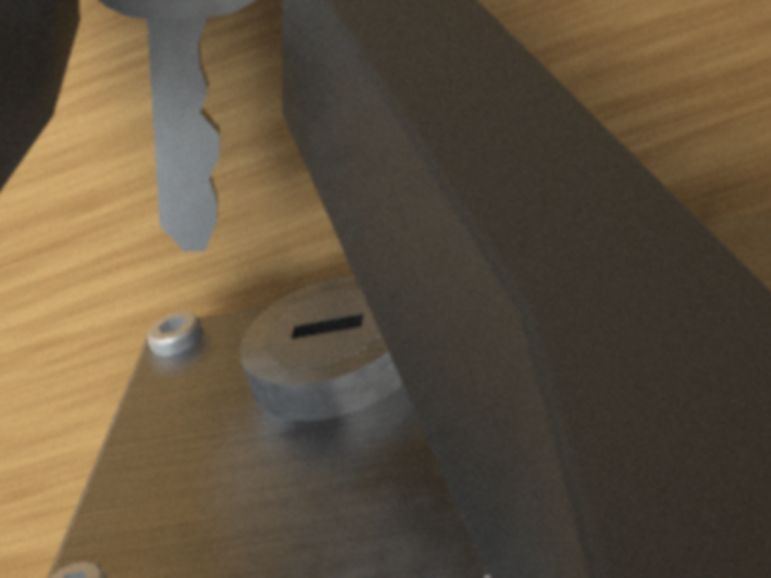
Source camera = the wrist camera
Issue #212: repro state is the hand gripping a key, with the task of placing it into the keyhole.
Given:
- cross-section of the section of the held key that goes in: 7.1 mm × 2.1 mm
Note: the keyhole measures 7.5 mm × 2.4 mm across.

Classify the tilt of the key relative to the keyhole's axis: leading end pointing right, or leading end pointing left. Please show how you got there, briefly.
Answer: Leading end at (195, 247)
20 mm back along its center line: (185, 66)
If it were straight, that would be at (137, 78)
The difference has a component of 48.8 px right
At about 9.72 px/mm, that's 48.8 / 9.72 = 5.0 mm
Its back end leans asin(5.0 / 20) = 14° that way, so its leading end points left
Final answer: left

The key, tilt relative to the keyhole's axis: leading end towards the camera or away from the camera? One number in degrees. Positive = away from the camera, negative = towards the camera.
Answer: -1

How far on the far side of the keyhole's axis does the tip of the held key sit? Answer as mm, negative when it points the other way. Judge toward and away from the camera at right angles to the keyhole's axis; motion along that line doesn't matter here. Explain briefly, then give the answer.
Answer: Leading end at (195, 247), keyhole at (327, 326)
Gap along the axis ≈ 7.3 mm
Pushed straight in, it lands at (216, 306)
Its miss has a component of 57.9 px away from the camera
Scale that way ≈ 4.87 px/mm
Offset = 57.9 / 4.87 = 11.9 mm
Final answer: 11.9

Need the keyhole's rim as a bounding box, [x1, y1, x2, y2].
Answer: [290, 313, 364, 340]

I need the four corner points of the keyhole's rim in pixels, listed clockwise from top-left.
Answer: (293, 326), (364, 313), (361, 327), (290, 340)

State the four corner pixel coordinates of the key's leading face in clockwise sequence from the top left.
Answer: (186, 243), (206, 242), (204, 251), (184, 251)

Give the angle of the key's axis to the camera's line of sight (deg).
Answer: 66°

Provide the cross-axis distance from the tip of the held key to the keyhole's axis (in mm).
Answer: 15.7 mm
